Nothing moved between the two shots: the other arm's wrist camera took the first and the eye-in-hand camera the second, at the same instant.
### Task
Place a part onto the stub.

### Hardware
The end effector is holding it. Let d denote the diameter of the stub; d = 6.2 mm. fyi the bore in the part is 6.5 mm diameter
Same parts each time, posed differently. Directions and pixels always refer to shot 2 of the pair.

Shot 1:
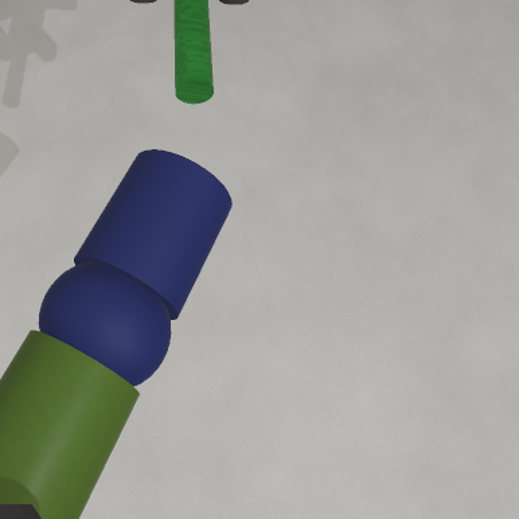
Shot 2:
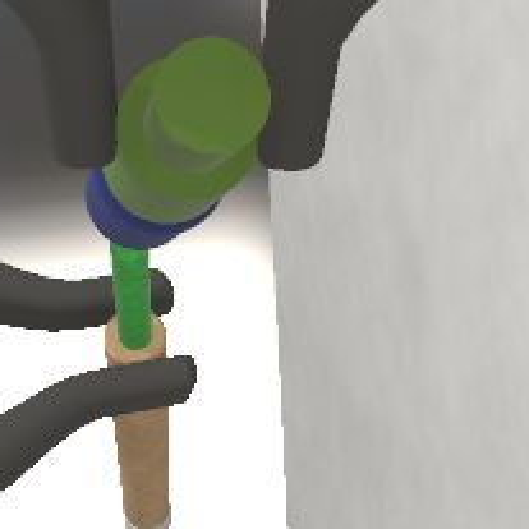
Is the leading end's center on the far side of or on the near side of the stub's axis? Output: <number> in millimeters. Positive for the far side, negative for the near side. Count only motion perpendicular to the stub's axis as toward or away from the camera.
-1.6
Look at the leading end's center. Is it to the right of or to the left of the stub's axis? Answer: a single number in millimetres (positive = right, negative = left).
2.0
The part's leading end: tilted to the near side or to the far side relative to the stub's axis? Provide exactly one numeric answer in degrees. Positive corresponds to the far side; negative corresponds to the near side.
27
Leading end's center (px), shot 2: (139, 196)

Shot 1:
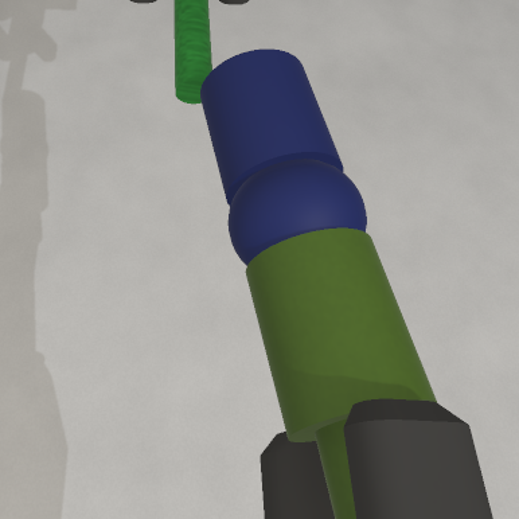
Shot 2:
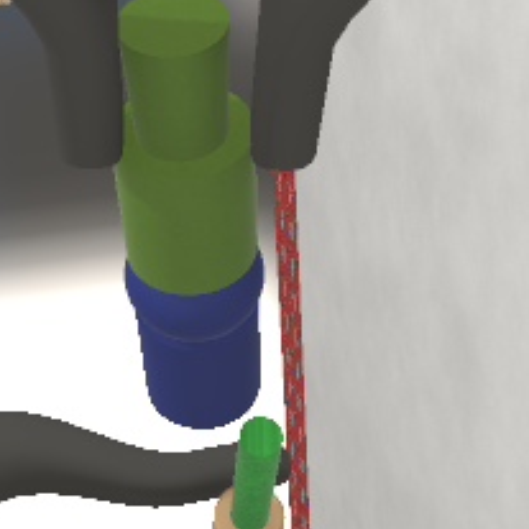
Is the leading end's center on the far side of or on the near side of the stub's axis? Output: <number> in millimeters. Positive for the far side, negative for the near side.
5.7
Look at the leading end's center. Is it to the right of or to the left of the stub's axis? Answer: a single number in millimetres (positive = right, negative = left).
-8.6
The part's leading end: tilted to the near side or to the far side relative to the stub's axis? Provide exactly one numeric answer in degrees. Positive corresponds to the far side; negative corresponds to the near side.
-8
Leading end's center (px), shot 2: (203, 383)

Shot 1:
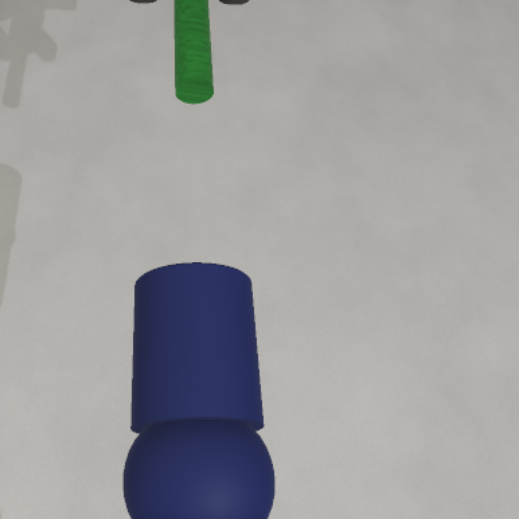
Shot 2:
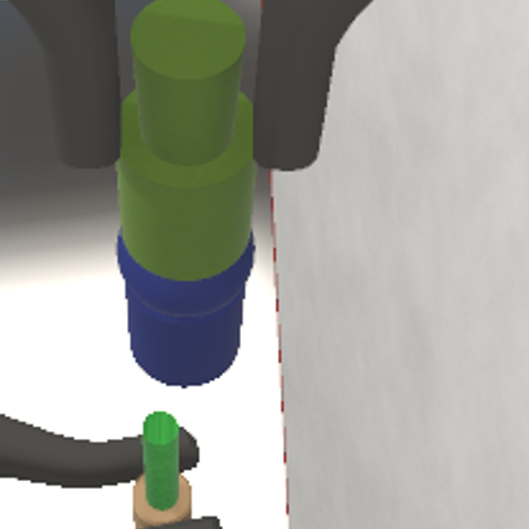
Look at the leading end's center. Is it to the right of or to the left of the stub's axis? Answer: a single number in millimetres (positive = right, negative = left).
3.9
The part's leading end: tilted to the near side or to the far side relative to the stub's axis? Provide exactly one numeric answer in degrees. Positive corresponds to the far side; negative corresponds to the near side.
0
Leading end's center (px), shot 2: (184, 339)
